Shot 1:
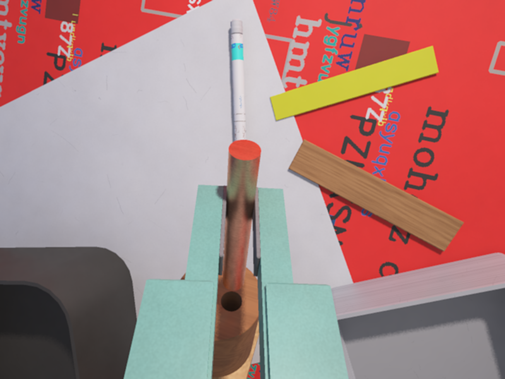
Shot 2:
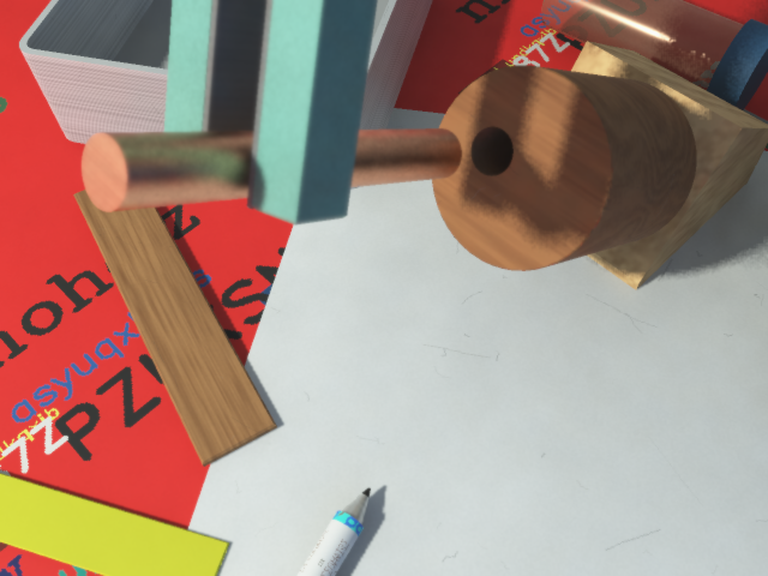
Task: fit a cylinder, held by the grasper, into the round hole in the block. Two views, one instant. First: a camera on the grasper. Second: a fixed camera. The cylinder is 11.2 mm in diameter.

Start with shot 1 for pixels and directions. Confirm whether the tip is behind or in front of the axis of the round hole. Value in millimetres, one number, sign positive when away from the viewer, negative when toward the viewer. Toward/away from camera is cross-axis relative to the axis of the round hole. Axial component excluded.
0.0
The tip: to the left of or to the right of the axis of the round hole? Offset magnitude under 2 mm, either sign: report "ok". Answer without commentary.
ok
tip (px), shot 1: (233, 280)
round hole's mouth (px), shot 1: (231, 301)
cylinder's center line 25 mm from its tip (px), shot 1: (235, 253)
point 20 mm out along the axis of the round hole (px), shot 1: (233, 283)
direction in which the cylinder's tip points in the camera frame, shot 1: [-0.08, 0.71, 0.70]
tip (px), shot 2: (441, 153)
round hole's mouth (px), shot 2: (491, 151)
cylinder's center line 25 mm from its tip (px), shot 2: (372, 157)
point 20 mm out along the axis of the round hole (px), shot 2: (447, 153)
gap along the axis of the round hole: 22.6 mm
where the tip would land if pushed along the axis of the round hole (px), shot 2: (491, 151)
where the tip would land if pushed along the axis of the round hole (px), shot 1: (231, 301)
